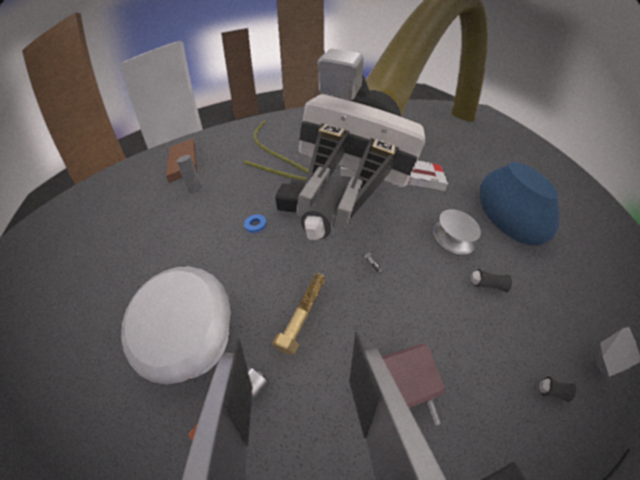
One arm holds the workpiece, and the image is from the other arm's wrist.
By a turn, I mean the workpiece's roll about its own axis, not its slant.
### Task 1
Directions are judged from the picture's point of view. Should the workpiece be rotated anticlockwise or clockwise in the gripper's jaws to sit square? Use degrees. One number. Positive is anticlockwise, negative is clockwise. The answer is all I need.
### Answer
-19
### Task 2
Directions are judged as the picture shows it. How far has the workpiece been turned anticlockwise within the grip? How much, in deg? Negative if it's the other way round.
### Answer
19
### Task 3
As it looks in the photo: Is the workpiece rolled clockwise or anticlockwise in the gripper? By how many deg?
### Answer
19° anticlockwise
